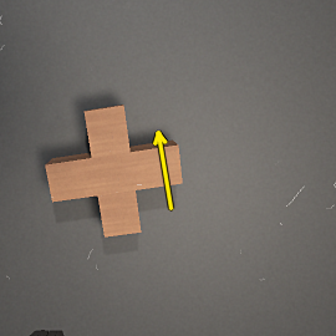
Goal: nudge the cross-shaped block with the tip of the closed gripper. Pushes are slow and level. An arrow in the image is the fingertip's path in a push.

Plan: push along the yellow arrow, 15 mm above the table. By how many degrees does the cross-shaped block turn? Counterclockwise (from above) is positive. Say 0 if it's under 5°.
41
